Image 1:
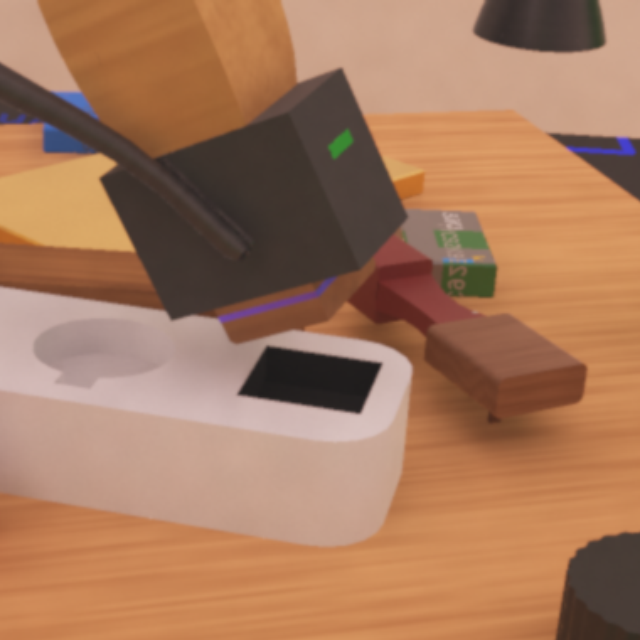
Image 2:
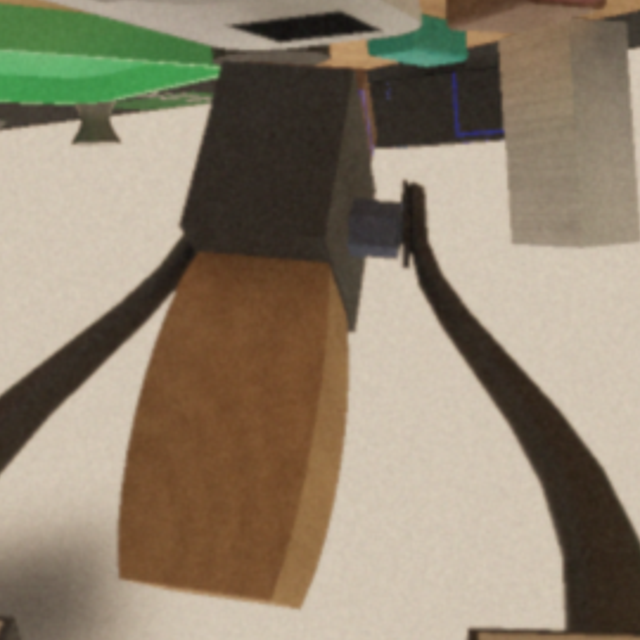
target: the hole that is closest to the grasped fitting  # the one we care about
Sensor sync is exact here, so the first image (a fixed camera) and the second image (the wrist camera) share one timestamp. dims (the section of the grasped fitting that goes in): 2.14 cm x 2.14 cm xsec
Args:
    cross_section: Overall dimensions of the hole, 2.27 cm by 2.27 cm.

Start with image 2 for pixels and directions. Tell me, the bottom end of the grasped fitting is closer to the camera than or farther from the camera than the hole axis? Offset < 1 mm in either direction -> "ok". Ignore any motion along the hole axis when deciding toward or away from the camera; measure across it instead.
Closer

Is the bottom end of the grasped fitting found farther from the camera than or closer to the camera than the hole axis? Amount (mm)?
3 mm closer
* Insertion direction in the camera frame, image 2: [-0.05, -1.00, 0.06]
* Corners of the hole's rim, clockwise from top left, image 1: [266, 345], [383, 362], [360, 414], [236, 395]
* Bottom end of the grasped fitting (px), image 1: [305, 307]

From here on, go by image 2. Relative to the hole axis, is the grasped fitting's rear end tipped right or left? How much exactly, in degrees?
12° left

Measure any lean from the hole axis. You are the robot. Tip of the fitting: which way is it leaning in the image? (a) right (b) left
a
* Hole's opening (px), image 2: [307, 28]
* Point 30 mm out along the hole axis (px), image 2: [315, 189]
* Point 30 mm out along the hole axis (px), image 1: [322, 224]
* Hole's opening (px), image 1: [311, 378]
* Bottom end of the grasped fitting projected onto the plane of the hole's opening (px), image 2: [311, 25]

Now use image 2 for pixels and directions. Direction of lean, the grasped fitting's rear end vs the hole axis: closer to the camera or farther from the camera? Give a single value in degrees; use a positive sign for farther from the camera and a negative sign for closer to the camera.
-26

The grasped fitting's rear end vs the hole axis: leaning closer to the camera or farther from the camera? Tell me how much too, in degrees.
26° closer

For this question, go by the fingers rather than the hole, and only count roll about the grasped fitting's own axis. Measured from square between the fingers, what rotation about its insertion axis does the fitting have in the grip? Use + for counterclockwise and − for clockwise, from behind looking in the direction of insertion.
5°

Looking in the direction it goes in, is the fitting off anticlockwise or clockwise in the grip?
anticlockwise

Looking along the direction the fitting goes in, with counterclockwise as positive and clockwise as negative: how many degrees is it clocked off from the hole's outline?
-14°

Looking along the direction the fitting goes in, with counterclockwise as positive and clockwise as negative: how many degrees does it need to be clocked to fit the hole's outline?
14°
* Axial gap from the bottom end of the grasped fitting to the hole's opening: 13 mm
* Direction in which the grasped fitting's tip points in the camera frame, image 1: [0.42, 0.85, 0.32]
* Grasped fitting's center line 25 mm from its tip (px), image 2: [290, 220]
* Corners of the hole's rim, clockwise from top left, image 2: [223, 25], [340, 10], [384, 31], [279, 43]
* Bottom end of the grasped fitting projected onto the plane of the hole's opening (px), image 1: [301, 372]
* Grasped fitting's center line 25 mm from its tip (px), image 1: [247, 183]
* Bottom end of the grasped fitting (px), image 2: [314, 96]
